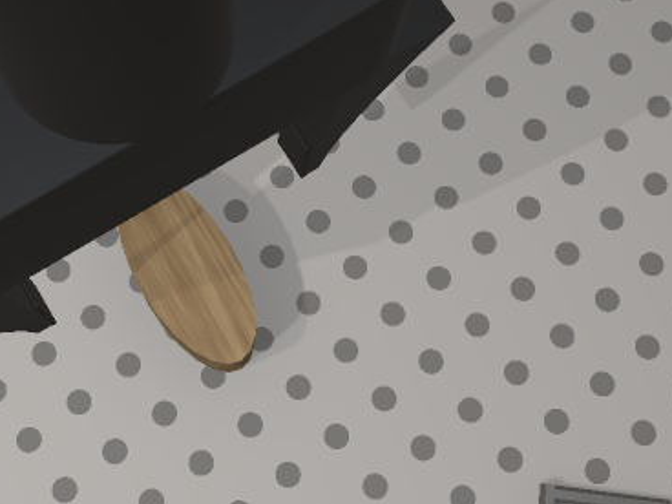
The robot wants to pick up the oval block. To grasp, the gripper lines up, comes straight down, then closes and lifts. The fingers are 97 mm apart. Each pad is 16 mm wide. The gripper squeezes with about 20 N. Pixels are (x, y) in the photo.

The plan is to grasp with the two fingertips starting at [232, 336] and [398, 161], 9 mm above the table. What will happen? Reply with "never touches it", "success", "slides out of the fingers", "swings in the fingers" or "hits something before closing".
hits something before closing
